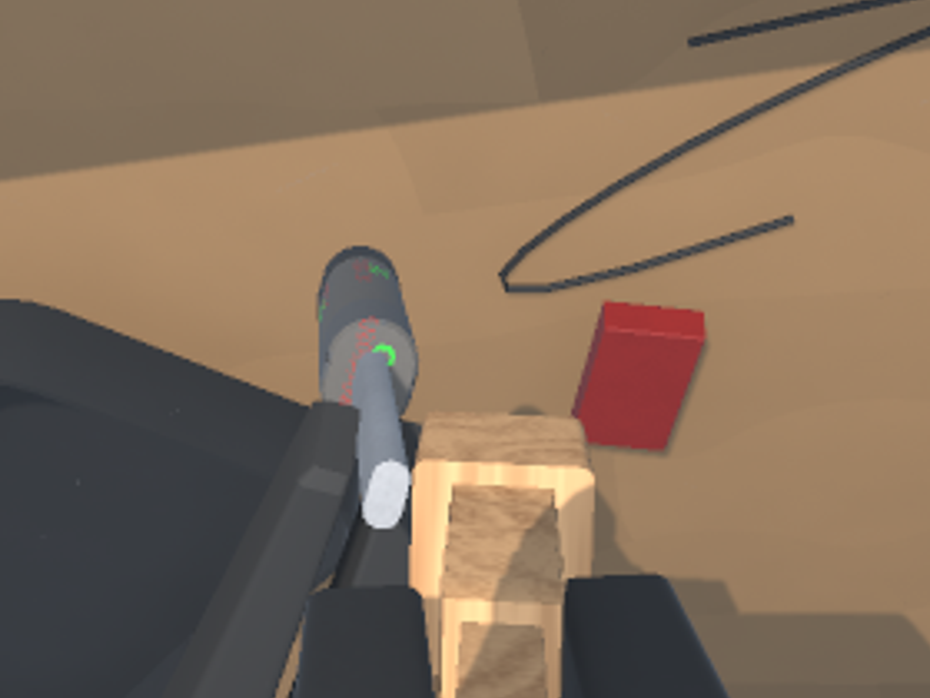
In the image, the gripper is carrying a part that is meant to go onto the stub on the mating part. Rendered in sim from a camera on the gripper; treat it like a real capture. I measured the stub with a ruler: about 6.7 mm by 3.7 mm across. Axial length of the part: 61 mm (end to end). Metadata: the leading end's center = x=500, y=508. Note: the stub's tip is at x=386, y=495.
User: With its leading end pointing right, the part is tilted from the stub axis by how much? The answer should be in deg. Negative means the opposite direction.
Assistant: +6
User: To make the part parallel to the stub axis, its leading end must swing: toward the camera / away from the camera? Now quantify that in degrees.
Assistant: Toward, 3°
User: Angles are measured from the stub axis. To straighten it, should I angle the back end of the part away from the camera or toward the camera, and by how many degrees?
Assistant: Away from the camera, 3 degrees
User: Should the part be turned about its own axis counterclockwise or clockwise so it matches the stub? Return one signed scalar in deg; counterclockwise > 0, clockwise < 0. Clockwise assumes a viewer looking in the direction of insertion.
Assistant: -14
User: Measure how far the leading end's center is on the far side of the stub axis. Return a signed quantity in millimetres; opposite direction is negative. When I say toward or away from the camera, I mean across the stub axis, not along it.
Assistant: +3
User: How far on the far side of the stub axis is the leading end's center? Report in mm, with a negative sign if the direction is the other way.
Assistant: +3
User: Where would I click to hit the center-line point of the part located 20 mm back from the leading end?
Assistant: x=500, y=581
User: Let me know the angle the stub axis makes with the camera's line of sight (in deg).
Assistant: 18°
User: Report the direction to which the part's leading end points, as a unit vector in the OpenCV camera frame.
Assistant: [0.09, -0.04, 1.00]
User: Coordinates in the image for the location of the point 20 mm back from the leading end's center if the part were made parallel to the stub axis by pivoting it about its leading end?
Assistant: x=529, y=589
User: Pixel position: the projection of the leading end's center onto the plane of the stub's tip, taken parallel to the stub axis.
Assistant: x=498, y=500
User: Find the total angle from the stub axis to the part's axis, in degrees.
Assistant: 7°
